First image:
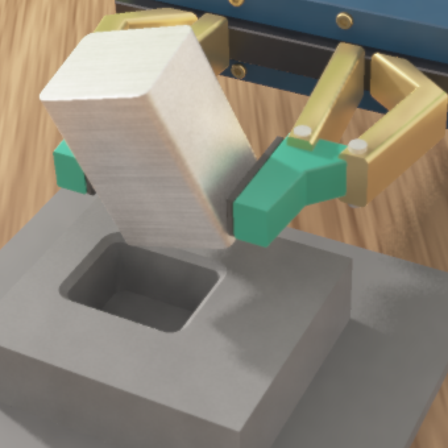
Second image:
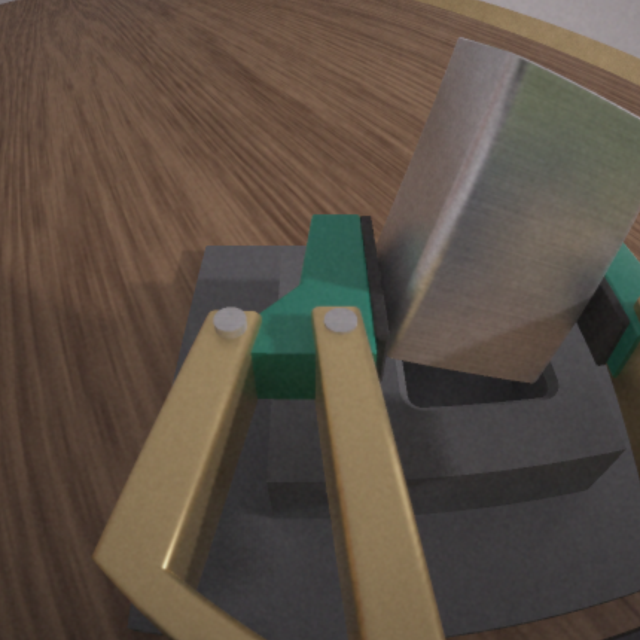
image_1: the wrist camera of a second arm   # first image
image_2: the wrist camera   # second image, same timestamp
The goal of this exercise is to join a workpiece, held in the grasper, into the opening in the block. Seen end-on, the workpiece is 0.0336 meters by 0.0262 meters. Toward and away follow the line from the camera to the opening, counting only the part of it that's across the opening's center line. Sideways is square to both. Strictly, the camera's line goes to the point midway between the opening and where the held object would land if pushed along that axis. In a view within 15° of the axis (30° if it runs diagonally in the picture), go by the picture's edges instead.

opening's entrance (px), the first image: (143, 279)
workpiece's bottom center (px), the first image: (196, 211)
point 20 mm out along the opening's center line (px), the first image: (138, 220)
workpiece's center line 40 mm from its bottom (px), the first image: (131, 94)
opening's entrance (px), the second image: (473, 352)
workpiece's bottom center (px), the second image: (448, 327)
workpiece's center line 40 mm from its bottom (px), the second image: (543, 136)
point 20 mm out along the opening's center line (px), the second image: (494, 292)
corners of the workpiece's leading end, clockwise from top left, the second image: (360, 272), (497, 306), (540, 385), (378, 356)
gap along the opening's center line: 20 mm
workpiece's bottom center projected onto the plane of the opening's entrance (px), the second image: (430, 387)
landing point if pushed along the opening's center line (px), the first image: (200, 271)
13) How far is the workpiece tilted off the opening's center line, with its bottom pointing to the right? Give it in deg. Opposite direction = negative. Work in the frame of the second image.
-11
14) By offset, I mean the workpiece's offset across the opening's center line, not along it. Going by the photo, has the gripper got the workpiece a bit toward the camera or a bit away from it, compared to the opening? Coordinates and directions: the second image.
A bit toward the camera, 14 mm.
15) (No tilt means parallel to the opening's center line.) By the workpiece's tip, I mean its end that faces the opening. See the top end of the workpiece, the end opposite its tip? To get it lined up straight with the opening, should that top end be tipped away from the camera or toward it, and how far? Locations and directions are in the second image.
Toward the camera, 18 degrees.
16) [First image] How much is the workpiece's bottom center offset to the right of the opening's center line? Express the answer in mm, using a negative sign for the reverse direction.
15
